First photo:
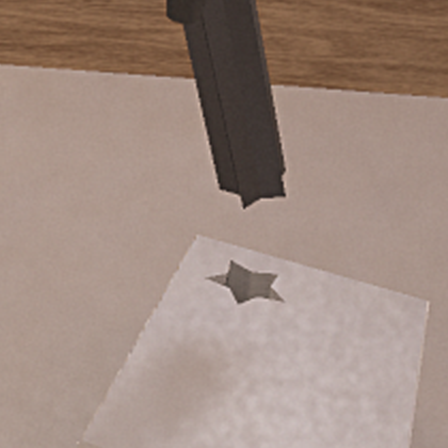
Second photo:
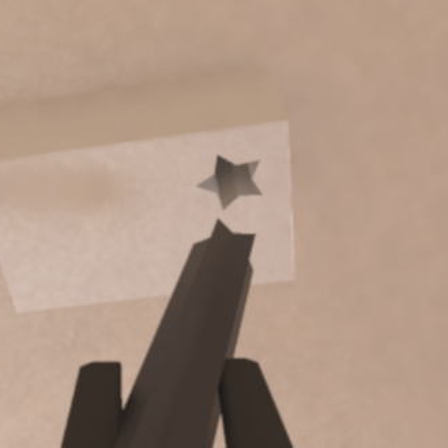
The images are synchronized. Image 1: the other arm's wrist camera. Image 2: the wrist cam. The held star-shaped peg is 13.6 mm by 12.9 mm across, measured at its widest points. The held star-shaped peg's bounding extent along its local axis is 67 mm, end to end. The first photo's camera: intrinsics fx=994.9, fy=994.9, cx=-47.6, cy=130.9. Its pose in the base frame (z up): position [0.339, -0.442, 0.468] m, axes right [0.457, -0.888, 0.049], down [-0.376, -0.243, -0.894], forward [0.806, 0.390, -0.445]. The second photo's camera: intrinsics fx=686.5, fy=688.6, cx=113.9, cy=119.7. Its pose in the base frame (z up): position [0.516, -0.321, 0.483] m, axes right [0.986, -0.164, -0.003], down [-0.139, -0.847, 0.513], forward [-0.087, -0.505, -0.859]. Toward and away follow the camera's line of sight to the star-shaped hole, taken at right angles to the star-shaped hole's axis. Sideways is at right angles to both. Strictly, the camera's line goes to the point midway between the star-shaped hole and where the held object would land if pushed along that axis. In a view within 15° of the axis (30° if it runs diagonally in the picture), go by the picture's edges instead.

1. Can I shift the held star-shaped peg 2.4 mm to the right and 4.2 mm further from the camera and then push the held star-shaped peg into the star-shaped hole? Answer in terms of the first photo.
No. Swing the held star-shaped peg's tail end 17° to the right and 13° further from the camera, pivoting on its leading end. Turn it 7° anticlockwise, as seen from its tail end. Then make that move, and push it straight in.
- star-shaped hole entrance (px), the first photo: x=247, y=283
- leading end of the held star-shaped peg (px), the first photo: x=255, y=186
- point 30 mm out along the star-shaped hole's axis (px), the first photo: x=274, y=159
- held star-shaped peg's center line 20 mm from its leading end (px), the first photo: x=239, y=105
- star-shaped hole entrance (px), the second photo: x=231, y=181
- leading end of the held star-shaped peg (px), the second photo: x=226, y=248
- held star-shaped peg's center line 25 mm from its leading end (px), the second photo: x=206, y=312
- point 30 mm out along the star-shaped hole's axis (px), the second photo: x=252, y=267
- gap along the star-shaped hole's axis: 25.4 mm
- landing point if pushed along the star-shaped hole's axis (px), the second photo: x=212, y=177
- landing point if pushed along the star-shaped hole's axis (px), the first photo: x=233, y=291
